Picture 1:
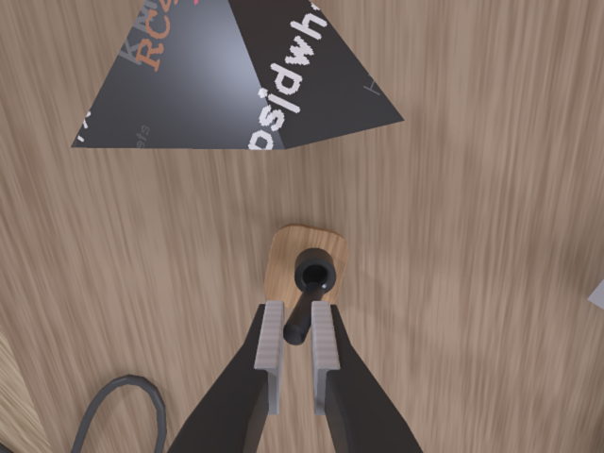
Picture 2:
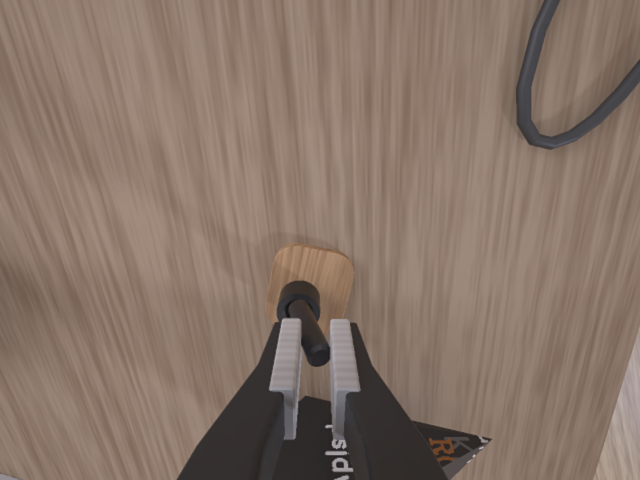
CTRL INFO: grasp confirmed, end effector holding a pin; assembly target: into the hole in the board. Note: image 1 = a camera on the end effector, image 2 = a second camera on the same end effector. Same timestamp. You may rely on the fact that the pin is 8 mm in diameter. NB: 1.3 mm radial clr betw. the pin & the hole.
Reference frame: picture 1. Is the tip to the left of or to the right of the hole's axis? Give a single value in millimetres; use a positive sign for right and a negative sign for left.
-0.6

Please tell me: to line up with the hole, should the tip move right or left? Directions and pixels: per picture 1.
Right

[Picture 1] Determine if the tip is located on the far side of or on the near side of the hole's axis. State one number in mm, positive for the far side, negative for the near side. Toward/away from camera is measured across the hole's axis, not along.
4.1

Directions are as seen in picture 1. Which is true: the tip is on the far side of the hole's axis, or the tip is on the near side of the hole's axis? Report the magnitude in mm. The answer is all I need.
4.1 mm to the far side

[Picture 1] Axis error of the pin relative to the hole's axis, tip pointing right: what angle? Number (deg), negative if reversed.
16

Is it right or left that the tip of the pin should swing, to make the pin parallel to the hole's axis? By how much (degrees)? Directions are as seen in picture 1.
16° left
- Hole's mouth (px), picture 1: [315, 277]
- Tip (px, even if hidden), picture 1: [315, 289]
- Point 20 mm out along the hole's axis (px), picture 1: [317, 303]
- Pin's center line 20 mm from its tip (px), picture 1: [301, 317]
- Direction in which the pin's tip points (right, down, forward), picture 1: [0.27, -0.31, 0.91]
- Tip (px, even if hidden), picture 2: [298, 307]
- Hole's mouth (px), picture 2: [298, 313]
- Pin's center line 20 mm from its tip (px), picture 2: [311, 337]
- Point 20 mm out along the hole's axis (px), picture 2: [294, 344]
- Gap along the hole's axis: 2.8 mm
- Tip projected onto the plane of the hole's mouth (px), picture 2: [298, 303]
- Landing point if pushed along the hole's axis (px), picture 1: [314, 286]
